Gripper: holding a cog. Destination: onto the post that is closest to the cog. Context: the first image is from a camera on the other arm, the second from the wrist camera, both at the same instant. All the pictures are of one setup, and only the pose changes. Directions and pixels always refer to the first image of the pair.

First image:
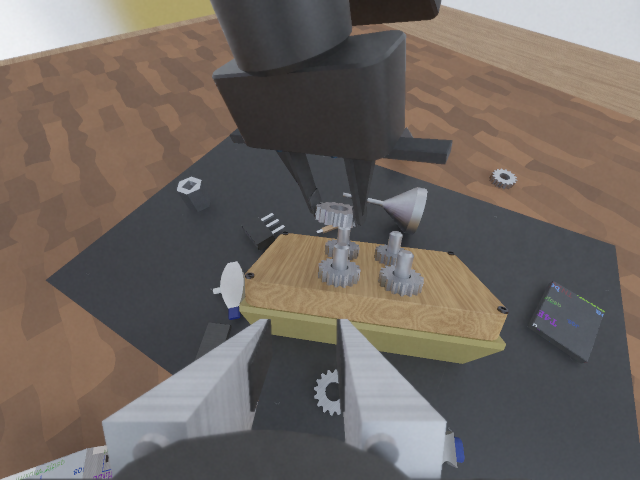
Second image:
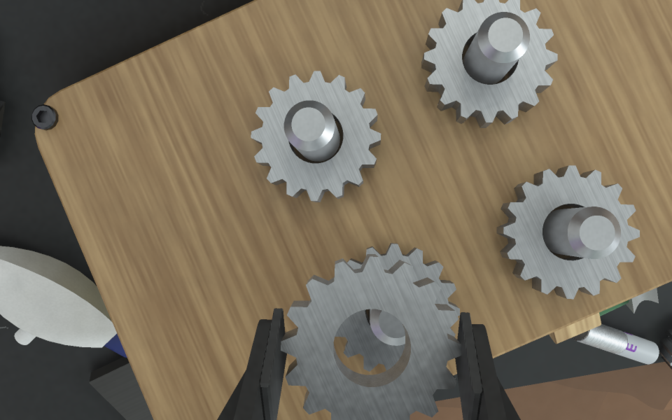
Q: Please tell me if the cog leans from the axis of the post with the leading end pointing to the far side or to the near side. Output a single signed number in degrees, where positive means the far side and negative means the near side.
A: 2
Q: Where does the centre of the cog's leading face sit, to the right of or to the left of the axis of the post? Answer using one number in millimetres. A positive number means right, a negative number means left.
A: -5

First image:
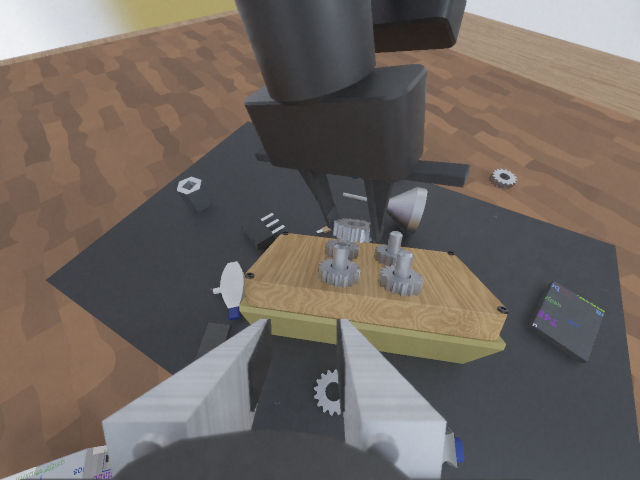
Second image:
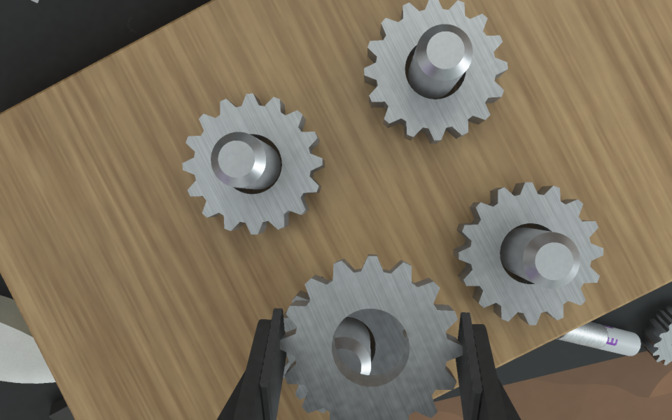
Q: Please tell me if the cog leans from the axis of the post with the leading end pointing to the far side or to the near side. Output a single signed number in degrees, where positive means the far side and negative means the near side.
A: -3
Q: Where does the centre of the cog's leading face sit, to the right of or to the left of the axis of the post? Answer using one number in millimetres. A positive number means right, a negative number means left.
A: 8

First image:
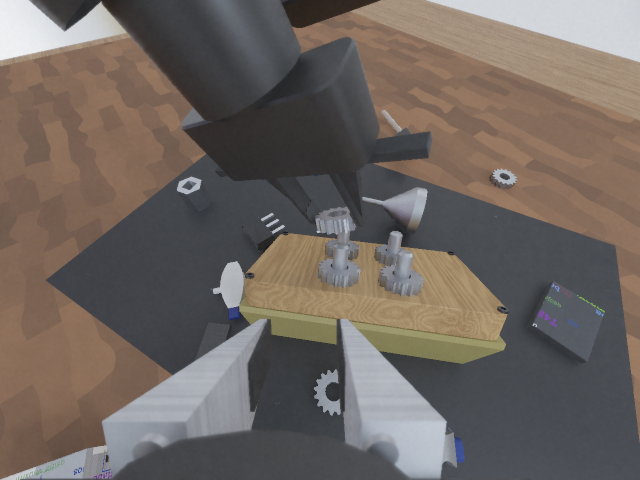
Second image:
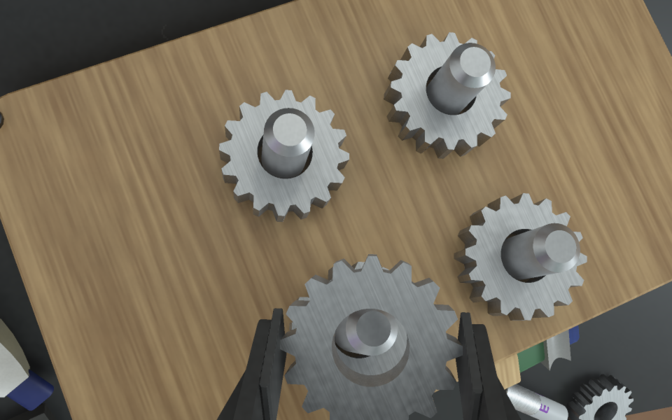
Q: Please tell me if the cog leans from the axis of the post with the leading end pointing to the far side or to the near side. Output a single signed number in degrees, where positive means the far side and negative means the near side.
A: 4
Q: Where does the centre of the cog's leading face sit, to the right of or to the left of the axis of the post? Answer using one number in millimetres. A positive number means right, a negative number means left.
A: -4
